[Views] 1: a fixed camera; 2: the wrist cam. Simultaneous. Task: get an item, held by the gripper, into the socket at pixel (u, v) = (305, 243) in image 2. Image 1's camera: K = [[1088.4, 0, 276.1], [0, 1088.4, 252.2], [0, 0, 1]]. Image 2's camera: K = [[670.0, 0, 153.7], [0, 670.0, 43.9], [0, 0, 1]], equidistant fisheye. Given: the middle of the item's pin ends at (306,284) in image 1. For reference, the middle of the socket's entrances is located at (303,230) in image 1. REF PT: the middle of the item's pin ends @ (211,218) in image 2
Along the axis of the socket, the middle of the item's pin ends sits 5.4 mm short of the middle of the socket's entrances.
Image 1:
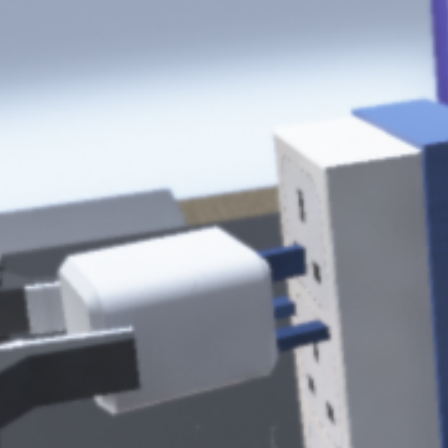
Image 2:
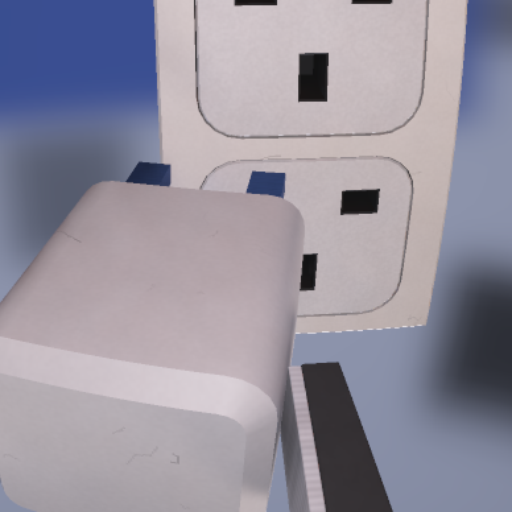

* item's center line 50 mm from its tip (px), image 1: (131,324)
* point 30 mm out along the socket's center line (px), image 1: (202,247)
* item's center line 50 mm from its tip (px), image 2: (141,396)
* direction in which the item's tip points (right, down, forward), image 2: [0.26, -0.26, 0.93]
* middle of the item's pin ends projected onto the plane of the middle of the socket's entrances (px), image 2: (211,205)
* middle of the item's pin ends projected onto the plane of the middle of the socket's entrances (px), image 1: (325,281)
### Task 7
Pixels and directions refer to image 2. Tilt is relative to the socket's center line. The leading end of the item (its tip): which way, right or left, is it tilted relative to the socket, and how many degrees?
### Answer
Right, 10°
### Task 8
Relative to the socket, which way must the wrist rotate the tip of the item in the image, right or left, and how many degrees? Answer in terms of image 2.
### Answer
Left, 10 degrees
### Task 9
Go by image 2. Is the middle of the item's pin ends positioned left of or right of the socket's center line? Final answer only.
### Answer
left
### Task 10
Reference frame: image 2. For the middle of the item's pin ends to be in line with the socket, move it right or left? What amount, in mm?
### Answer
right, 18.4 mm
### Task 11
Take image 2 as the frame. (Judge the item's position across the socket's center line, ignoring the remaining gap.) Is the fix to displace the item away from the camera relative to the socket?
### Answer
Yes
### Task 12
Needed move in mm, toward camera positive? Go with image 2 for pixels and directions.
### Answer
-11.9 mm
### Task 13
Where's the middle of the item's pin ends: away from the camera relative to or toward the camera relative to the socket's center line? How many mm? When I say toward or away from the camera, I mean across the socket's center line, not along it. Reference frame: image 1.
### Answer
toward, 15.9 mm
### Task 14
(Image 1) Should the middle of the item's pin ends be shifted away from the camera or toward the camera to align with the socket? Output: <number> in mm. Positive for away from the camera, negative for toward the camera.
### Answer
+15.9
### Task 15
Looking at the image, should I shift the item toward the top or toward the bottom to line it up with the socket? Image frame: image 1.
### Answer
Shift it toward the top of the image.
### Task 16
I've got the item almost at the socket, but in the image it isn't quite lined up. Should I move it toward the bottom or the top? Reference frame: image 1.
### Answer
top
